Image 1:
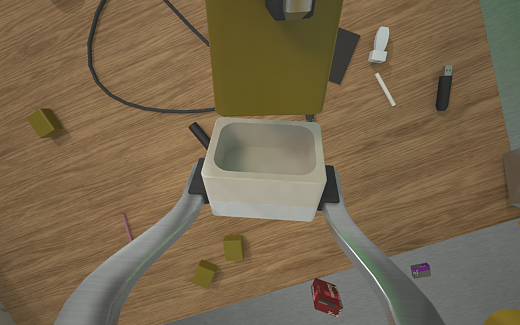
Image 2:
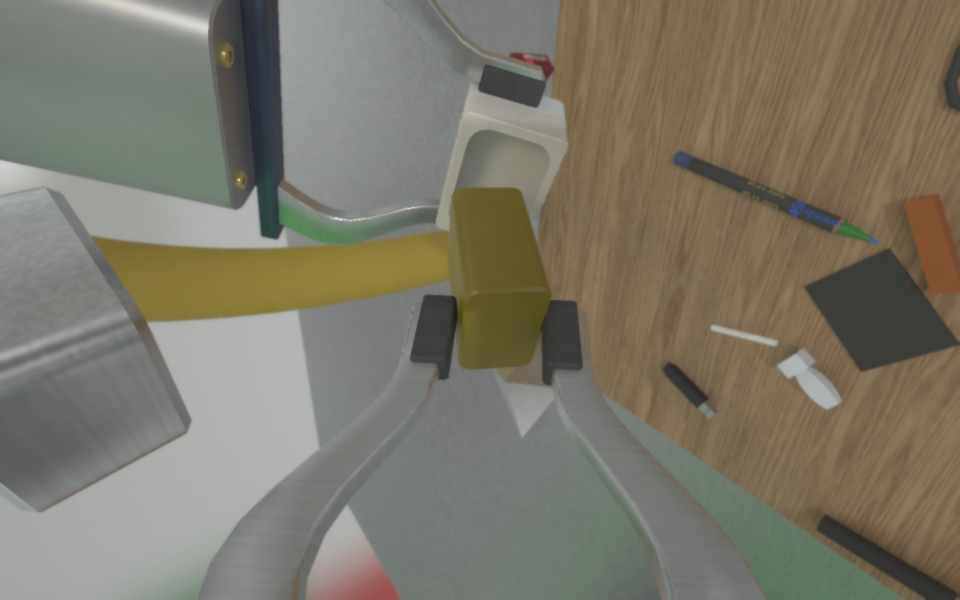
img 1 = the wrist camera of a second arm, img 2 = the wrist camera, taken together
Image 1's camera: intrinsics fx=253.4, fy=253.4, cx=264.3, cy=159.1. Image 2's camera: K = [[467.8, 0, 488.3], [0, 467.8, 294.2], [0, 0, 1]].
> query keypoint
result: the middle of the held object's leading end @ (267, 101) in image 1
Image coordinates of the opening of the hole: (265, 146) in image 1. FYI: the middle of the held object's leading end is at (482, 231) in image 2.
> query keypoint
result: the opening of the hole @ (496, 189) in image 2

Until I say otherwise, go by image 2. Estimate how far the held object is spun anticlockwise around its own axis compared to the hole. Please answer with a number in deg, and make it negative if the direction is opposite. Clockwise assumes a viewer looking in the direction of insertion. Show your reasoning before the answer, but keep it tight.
Across its leading end, its midline runs from (451, 231) to (513, 230)
Matched to the hole, that would run from (452, 227) to (512, 235)
So it's rolled about 10° anticlockwise
Final answer: 10
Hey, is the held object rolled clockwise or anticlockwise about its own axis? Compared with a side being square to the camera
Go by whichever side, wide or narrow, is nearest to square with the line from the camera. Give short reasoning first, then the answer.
Across its leading end, its midline runs from (451, 231) to (513, 230)
Square to the camera, that would run from (451, 237) to (514, 225)
So it's rolled about 13° clockwise
Final answer: clockwise
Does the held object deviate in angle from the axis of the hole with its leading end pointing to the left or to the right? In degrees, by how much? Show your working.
Leading end at (482, 231)
30 mm back along its center line: (500, 326)
If it were straight, that would be at (472, 322)
The difference has a component of 29.2 px to the right
At about 4.84 px/mm, that's 29.2 / 4.84 = 6.0 mm
Its tail end leans asin(6.0 / 30) = 12° that way, so its leading end points to the left
Final answer: 12° left
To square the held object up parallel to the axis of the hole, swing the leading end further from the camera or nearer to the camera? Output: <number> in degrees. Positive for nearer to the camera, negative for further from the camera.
-3
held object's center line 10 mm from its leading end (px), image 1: (268, 63)
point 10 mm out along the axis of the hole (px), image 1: (266, 123)
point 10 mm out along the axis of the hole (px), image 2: (494, 210)
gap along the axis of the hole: 19.9 mm
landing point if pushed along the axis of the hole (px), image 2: (488, 187)
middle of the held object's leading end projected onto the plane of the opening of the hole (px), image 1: (265, 151)
